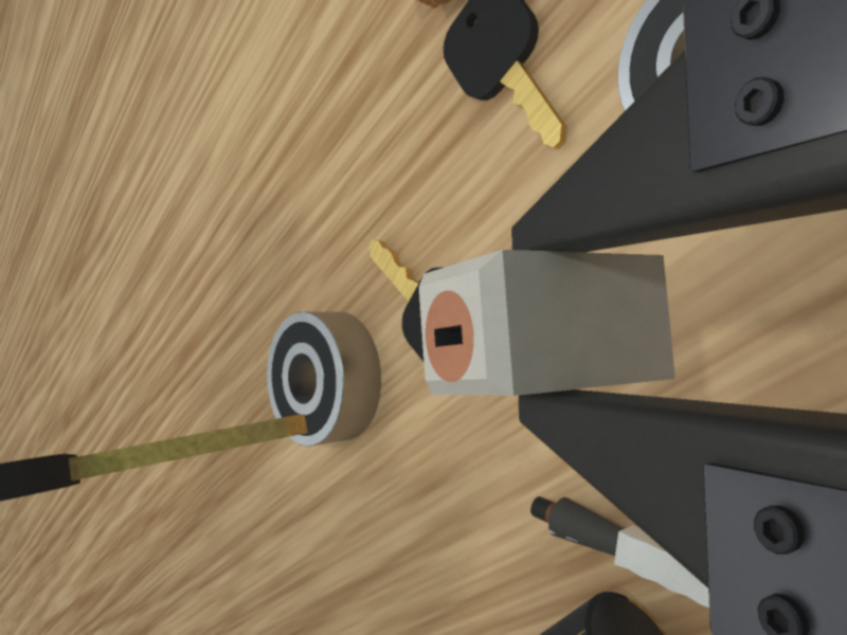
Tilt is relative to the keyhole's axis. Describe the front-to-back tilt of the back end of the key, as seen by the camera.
Leaning away from the camera
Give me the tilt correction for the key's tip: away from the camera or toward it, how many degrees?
Away from the camera, 6°
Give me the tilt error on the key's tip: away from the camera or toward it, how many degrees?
Toward the camera, 6°
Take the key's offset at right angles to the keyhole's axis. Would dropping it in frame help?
No
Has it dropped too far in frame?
Yes
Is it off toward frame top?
No
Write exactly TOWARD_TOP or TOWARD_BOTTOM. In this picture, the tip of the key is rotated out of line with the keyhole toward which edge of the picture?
TOWARD_TOP
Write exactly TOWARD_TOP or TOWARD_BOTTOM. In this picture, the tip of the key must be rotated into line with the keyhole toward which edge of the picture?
TOWARD_BOTTOM
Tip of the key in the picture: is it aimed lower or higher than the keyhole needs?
higher
